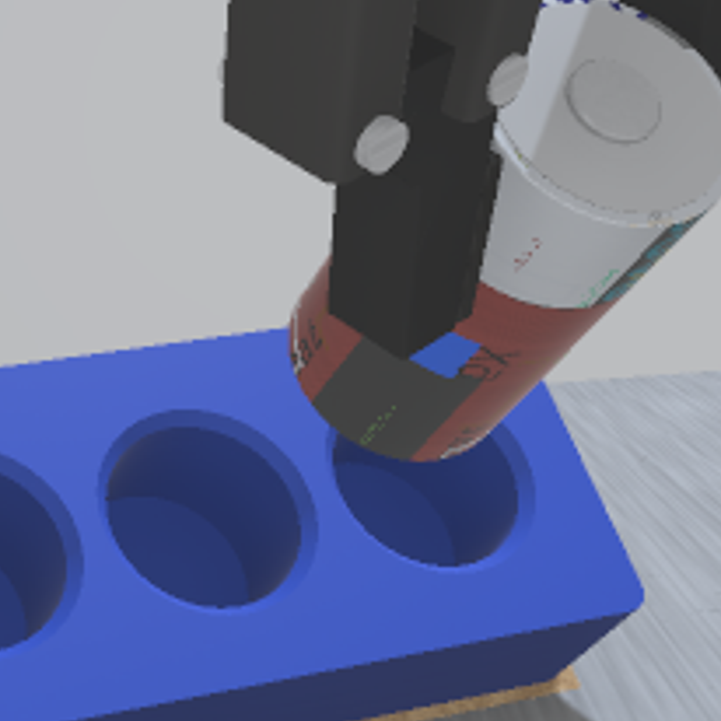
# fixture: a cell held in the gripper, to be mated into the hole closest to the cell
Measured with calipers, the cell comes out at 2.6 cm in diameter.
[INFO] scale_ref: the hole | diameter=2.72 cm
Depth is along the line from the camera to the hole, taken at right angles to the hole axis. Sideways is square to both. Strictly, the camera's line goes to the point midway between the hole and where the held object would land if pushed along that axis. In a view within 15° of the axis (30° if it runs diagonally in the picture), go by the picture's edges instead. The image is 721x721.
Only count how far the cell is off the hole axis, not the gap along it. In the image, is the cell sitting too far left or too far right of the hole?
Right

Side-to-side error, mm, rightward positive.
7.2 mm

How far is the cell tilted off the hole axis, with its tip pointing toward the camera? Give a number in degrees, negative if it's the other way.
-4

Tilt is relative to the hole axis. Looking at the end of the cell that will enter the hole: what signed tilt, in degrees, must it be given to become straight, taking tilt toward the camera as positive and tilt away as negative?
4°

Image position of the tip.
(396, 359)

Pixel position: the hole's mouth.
(208, 509)

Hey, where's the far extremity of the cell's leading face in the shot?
(449, 287)

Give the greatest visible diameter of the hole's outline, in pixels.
207 px

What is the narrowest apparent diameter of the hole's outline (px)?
168 px

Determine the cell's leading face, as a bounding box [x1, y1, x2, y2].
[286, 261, 504, 462]

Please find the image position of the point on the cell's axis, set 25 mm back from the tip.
(492, 245)

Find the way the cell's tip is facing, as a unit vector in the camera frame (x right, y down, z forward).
[-0.17, 0.45, 0.88]

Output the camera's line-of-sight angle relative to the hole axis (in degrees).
35°

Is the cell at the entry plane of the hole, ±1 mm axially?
no

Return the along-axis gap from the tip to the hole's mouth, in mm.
44.8 mm

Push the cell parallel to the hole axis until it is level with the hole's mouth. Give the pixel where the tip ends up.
(257, 536)

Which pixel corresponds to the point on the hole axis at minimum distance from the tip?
(339, 328)
